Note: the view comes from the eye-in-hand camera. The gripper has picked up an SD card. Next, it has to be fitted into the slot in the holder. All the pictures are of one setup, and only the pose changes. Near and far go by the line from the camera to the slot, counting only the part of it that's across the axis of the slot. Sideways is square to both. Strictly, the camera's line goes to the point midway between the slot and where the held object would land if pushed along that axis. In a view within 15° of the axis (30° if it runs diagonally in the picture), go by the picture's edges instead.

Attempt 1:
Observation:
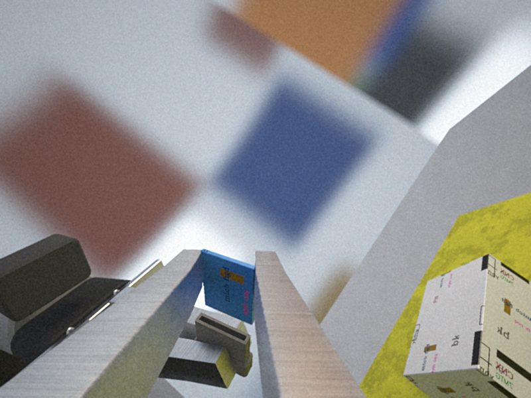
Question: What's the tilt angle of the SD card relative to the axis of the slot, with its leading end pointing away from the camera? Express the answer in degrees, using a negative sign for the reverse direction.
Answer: -0.3
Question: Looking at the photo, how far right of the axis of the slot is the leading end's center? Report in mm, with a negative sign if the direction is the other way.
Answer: 3.1
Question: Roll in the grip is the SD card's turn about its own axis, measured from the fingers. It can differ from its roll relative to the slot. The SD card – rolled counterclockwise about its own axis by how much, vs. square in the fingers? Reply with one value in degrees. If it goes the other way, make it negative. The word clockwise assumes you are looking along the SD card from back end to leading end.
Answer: -24.6
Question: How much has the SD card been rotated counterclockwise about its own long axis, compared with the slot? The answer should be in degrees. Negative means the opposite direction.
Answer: 0.4
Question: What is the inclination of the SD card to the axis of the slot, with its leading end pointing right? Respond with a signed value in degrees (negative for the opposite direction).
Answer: 0.5
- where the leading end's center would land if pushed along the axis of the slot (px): (228, 327)

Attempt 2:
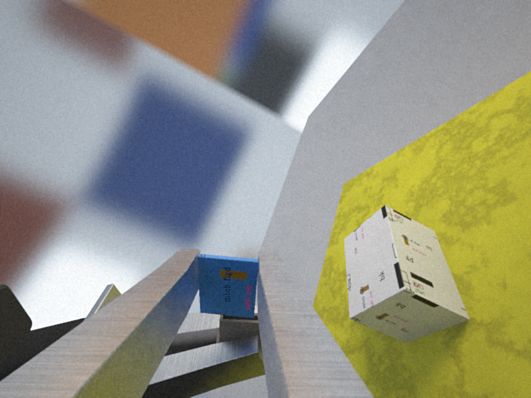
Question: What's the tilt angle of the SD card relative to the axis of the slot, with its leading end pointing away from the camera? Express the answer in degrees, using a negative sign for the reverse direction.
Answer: 0.0
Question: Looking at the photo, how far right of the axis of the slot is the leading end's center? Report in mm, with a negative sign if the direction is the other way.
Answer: -10.1
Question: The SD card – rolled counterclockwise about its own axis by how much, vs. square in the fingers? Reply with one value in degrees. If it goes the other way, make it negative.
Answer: -3.7
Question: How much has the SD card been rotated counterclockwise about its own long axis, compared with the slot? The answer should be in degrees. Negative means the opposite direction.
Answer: -3.7
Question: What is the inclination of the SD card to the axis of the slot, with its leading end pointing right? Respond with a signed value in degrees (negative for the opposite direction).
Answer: 0.0
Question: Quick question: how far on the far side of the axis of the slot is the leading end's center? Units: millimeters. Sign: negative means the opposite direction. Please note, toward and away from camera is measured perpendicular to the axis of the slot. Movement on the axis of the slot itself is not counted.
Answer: -0.5
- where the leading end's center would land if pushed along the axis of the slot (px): (227, 318)

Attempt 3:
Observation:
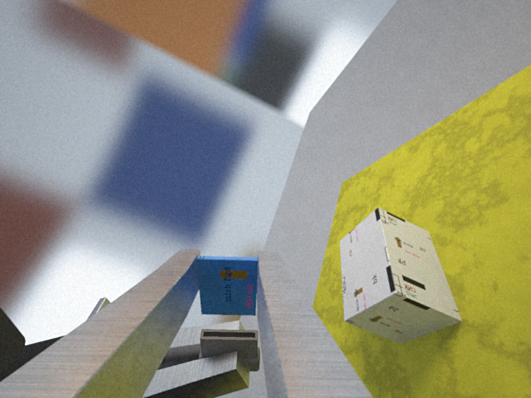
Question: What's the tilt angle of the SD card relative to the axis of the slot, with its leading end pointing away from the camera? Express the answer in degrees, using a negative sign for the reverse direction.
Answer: 0.0
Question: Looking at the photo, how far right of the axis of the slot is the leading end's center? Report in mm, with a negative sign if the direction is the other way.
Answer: 0.0
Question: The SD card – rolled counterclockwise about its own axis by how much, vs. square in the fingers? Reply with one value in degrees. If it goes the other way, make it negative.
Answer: 0.0
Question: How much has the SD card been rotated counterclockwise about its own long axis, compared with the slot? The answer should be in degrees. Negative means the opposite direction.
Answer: 0.0
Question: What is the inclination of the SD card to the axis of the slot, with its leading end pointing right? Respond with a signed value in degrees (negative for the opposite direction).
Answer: 0.0
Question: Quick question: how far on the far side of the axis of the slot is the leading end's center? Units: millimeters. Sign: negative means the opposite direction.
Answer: 0.0
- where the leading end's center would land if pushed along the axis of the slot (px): (229, 334)

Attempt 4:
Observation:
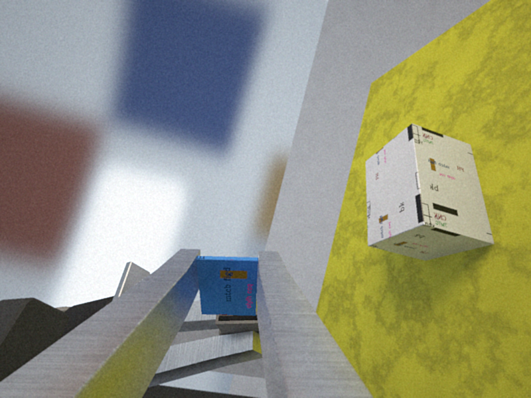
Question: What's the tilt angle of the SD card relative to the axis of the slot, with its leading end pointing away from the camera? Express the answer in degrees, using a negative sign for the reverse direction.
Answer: -14.4
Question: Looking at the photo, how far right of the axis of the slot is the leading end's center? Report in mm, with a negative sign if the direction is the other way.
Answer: -5.1
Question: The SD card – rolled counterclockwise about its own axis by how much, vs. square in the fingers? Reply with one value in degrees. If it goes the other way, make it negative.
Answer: 0.0
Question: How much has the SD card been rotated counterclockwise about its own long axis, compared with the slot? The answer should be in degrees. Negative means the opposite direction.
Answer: 1.4
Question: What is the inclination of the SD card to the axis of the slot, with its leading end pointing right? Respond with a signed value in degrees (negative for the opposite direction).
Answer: -16.0
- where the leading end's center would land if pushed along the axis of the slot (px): (233, 321)

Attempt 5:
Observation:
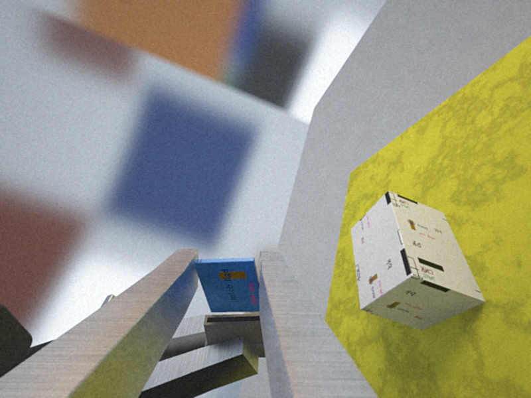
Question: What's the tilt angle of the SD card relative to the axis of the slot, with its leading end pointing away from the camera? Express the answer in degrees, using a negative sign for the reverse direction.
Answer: 3.6
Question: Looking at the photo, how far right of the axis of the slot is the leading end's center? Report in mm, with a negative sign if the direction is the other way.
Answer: 1.9
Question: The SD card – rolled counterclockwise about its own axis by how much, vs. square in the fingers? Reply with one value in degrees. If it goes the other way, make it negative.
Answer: -4.1
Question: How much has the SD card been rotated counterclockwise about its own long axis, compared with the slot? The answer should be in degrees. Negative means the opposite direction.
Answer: -4.7
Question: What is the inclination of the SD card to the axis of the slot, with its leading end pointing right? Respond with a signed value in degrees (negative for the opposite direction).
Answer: 5.4
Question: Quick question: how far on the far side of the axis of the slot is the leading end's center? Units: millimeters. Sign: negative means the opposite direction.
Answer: 1.7
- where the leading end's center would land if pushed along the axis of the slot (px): (237, 315)

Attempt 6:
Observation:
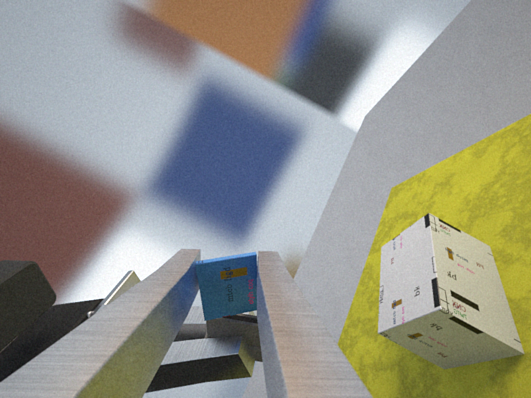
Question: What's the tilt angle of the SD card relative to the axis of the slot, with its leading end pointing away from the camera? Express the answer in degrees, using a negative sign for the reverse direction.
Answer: -0.8
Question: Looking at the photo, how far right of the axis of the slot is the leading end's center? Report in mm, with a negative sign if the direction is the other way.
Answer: -1.9
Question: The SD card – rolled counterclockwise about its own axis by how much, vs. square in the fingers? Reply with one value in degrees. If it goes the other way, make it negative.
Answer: 12.7
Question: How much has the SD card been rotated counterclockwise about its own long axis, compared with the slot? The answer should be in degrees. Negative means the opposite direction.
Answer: 23.2
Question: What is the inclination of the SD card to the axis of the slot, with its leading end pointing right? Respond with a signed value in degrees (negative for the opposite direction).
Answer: 2.5
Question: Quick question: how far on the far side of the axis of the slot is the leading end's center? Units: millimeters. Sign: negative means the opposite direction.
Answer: 0.6
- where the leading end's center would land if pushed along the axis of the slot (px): (231, 316)

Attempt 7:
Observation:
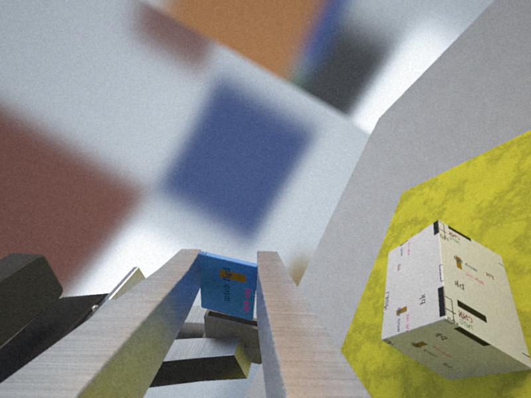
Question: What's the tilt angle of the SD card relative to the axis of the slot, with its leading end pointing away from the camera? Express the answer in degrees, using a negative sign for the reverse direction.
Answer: 1.5
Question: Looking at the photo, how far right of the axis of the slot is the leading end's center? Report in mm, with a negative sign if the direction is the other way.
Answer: -2.9
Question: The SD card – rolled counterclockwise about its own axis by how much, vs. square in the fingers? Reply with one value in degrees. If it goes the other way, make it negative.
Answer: -14.1
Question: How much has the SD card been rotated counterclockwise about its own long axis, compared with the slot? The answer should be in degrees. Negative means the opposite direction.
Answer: -0.9
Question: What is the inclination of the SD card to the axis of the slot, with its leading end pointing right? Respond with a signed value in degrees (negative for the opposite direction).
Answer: -1.8
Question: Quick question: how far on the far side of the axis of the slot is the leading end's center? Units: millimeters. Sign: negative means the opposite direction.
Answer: 1.0
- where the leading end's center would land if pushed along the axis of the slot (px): (227, 317)

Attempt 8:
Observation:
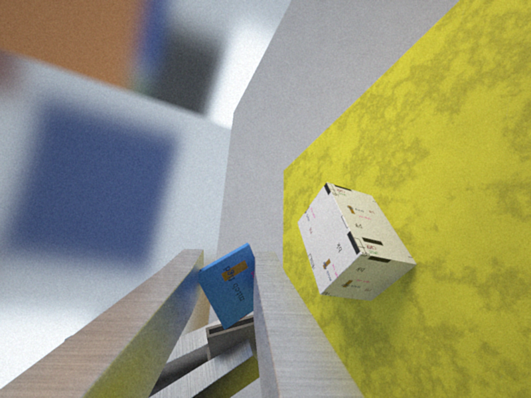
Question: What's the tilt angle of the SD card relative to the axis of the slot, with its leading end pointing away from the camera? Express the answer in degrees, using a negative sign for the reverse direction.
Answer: -3.6
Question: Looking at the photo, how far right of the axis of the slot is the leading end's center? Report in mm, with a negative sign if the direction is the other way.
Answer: 5.6
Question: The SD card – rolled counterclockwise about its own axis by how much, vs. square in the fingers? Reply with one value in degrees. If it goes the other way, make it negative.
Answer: 27.2
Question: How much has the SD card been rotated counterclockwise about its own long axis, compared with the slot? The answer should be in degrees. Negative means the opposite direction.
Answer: 11.2
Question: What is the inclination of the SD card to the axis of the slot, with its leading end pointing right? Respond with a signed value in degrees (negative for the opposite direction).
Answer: 14.4
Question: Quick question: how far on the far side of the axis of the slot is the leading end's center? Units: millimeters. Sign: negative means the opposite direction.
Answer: 0.6
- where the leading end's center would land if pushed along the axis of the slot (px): (248, 321)
